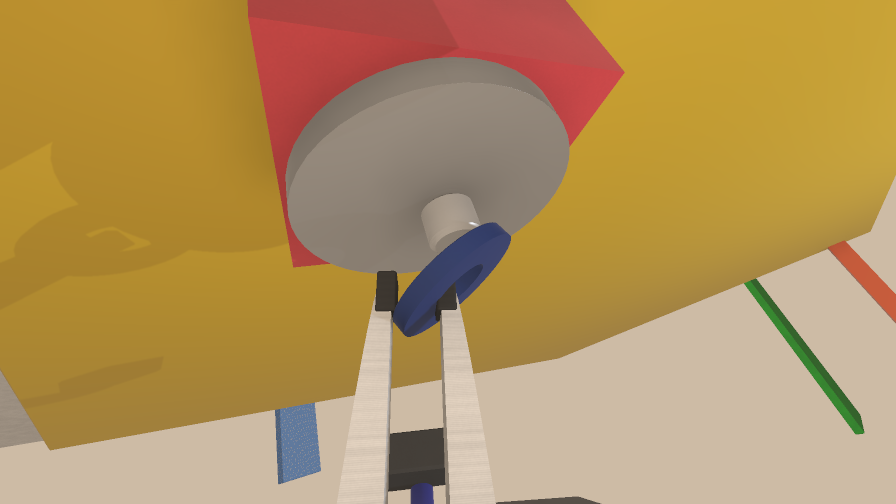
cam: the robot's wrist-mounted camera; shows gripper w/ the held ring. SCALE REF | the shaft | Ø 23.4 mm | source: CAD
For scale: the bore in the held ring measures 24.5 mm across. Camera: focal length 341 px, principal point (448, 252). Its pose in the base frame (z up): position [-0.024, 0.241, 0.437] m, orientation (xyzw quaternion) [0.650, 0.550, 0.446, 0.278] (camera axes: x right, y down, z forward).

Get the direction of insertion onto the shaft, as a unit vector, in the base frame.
[0.00, 0.00, -1.00]
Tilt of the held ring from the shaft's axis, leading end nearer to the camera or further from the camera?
Nearer
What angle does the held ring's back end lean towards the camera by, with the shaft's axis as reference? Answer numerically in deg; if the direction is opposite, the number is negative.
-7
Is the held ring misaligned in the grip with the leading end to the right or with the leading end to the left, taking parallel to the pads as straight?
Left
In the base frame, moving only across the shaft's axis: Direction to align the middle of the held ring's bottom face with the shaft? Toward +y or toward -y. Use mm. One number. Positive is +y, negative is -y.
8
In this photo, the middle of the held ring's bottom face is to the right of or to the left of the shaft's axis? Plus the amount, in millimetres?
Left, 7 mm
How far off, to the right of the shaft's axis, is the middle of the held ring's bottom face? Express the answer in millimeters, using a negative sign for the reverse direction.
-7
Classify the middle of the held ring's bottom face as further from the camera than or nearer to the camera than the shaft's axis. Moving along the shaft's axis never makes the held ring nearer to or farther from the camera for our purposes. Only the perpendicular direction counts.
Nearer
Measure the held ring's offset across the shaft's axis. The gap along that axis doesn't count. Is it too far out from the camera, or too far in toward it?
Too far in toward the camera, 4 mm.
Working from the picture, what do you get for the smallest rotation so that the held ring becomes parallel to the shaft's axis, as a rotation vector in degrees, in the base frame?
[26, -3, 0]
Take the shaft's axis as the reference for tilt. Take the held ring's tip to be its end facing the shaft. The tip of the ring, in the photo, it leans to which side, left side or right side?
left
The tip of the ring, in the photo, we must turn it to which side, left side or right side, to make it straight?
right
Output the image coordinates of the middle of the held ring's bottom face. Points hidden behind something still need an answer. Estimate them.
(448, 275)
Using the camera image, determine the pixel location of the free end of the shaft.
(457, 242)
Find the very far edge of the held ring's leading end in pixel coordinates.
(452, 292)
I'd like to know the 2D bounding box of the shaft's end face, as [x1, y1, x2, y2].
[435, 229, 479, 254]
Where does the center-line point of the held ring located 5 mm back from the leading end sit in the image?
(457, 284)
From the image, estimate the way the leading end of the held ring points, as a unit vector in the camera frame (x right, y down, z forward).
[-0.67, -0.68, 0.30]
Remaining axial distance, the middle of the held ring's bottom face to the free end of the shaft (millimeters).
15 mm
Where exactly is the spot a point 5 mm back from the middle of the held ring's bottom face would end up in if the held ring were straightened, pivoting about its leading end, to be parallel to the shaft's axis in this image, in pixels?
(452, 286)
